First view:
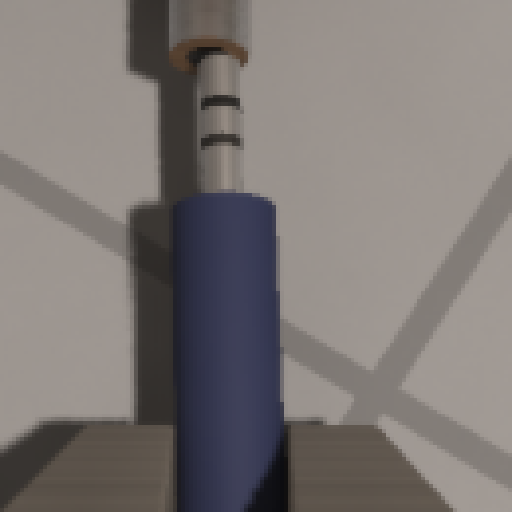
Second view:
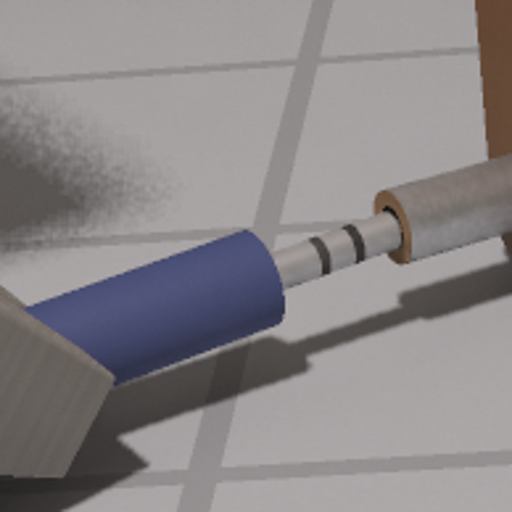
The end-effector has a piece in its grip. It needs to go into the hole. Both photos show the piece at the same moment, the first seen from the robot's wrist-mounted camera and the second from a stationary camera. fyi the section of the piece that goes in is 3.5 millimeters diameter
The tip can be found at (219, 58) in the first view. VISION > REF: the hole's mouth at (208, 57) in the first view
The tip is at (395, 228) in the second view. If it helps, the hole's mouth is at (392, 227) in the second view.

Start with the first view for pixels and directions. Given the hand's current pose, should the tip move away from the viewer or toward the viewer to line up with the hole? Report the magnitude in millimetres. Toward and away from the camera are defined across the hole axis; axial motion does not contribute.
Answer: Away, 0.3 mm

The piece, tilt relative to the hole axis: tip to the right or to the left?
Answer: Left

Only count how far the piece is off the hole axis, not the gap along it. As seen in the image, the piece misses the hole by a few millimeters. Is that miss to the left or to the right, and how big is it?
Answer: To the right, 0.9 mm

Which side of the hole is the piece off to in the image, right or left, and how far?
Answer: Right, 0.9 mm

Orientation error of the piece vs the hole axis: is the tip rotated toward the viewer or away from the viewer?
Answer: Toward

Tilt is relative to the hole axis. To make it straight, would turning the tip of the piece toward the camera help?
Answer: No

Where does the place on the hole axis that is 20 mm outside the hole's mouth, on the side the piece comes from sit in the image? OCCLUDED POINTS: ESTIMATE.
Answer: (205, 272)

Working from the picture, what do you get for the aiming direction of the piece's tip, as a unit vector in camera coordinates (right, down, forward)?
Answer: [-0.03, -0.96, 0.29]

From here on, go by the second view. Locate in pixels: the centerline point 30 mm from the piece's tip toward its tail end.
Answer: (94, 338)

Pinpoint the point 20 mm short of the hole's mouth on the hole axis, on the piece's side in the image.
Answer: (191, 285)

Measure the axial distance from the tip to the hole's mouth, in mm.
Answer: 0.2 mm

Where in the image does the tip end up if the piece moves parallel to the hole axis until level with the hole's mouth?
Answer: (397, 228)

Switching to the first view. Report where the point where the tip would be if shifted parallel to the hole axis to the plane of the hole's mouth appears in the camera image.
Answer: (219, 55)

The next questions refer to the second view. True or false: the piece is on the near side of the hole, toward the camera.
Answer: True

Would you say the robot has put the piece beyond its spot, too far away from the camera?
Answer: No
